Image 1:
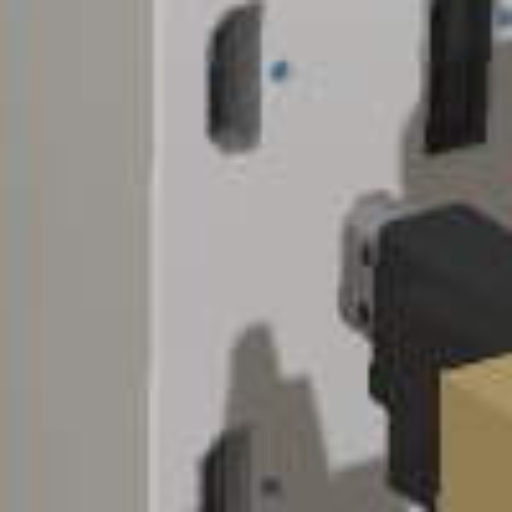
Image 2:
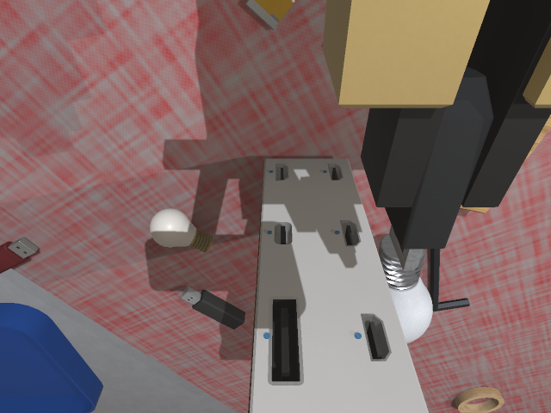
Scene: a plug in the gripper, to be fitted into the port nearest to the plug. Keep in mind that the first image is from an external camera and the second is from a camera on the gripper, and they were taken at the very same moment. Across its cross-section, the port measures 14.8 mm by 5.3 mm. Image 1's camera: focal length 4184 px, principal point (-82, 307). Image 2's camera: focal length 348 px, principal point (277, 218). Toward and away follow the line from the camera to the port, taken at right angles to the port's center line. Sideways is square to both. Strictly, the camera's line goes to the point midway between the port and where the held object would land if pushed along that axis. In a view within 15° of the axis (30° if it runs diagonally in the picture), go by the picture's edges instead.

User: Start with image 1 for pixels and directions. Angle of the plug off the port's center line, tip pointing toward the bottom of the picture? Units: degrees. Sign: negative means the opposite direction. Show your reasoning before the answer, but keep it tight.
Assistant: Tip at (358, 261)
10 mm back along its center line: (421, 303)
If it were straight, that would be at (419, 302)
The difference has a component of 0.1 px toward the bottom of the picture
At about 10.96 px/mm, that's 0.1 / 10.96 = 0.0 mm
Its back end leans asin(0.0 / 10) = 0° that way
Final answer: 0
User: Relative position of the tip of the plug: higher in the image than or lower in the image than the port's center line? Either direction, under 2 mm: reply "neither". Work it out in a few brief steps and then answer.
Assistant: Tip at (358, 261), port at (233, 80)
Gap along the axis ≈ 28.1 mm
Pushed straight in, it lands at (198, 154)
Its miss has a component of 81.2 px toward the bottom of the picture
Scale that way ≈ 10.19 px/mm
Offset = 81.2 / 10.19 = 8.0 mm
Final answer: lower
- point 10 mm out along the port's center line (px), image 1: (289, 115)
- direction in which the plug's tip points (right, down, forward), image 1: [-0.50, -0.39, 0.77]
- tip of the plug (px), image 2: (404, 252)
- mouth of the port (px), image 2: (376, 336)
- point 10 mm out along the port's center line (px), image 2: (382, 316)
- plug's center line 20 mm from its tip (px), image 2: (421, 188)
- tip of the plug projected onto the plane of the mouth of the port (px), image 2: (383, 316)
